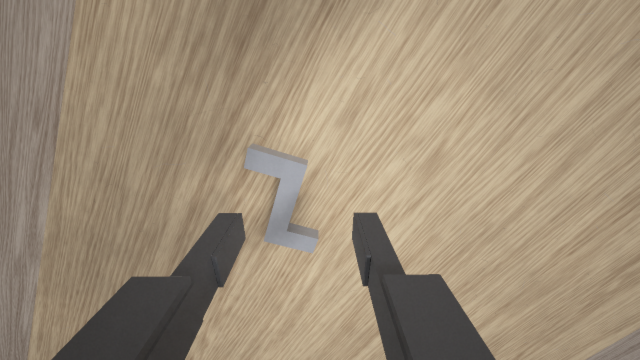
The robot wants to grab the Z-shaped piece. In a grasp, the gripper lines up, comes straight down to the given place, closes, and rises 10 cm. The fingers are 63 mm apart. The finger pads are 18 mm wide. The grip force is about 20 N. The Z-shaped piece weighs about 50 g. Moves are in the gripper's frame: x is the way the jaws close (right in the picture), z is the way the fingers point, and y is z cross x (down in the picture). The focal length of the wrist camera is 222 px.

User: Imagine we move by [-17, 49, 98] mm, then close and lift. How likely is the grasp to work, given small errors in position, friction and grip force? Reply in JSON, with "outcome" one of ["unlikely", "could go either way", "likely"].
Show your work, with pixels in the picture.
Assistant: Open fingertips: [261, 210] and [320, 210]
Their height above the table: 5 mm
Way in: clear.
The fingers overlap it by 11 mm from their tips.
Width at the pads: 23 mm
Once gripped, the pads press on it head-on.
Weight: about 50 g
Center of mass: [284, 202], 12 mm horizontally from the middle of where it's gripped
The pads can hold that.
Answer: {"outcome": "likely"}

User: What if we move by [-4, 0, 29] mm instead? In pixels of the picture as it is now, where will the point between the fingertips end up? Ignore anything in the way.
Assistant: [296, 201]

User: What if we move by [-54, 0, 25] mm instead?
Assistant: [222, 204]

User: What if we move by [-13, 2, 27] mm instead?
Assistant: [282, 205]
